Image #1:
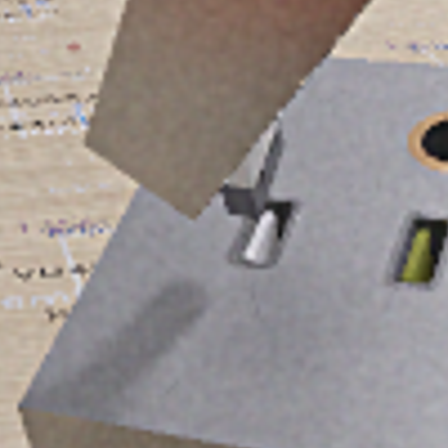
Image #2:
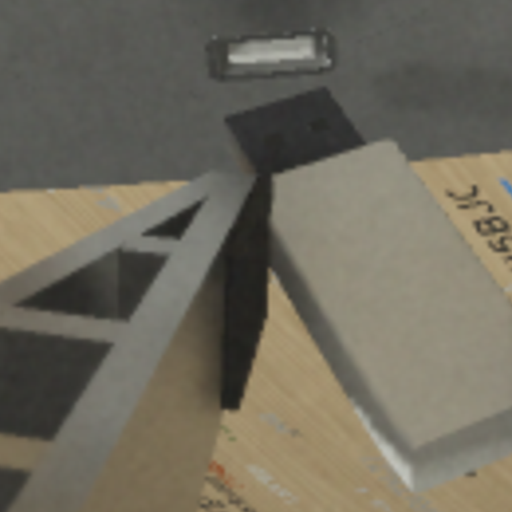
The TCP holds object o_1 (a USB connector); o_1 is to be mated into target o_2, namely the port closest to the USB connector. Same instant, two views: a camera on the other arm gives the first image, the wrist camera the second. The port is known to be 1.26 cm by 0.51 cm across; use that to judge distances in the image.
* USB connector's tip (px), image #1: (256, 179)
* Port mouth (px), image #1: (264, 231)
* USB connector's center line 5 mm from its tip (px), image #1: (251, 159)
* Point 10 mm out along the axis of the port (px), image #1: (254, 174)
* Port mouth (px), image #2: (271, 56)
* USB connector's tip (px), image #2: (275, 115)
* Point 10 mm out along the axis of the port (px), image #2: (277, 122)
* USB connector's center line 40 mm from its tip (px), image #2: (451, 383)
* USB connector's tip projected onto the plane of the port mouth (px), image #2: (270, 55)
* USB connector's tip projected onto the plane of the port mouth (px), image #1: (265, 231)
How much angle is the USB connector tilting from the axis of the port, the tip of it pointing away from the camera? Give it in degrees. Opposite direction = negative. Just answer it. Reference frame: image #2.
5
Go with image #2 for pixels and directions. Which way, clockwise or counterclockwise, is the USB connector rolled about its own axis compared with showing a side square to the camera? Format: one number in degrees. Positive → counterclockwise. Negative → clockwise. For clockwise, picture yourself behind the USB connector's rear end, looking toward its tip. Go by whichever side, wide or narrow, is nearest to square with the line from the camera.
-21
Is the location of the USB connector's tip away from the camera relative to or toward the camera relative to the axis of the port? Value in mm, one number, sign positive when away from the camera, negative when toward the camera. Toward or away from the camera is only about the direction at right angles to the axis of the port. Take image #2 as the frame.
-0.1
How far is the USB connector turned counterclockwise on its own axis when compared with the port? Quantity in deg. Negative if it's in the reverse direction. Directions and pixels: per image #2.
-3
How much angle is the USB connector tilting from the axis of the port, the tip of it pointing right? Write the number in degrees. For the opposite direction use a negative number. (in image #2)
-20
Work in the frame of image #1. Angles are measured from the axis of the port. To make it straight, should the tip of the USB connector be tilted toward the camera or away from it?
The tip should be tilted 20° toward the camera.
